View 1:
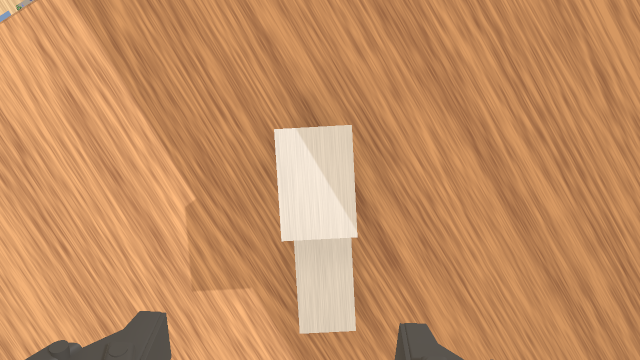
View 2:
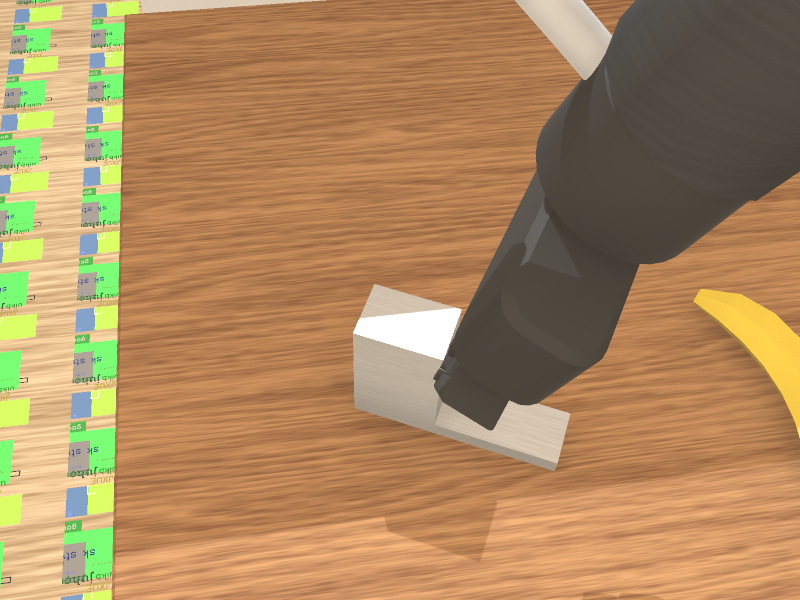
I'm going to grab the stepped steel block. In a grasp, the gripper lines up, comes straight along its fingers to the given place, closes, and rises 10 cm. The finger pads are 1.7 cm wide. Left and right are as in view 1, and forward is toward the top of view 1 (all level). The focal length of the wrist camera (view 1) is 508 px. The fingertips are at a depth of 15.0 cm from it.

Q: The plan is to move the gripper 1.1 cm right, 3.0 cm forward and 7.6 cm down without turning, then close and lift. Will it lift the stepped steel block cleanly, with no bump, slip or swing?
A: Yes

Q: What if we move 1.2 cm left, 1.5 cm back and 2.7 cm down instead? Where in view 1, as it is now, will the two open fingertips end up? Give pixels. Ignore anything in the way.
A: (159, 344) and (350, 353)

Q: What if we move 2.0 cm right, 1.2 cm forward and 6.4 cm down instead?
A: (263, 244) and (424, 251)

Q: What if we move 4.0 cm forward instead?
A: (165, 199) and (399, 209)

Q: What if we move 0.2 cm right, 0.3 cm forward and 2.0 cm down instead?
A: (194, 301) and (395, 310)
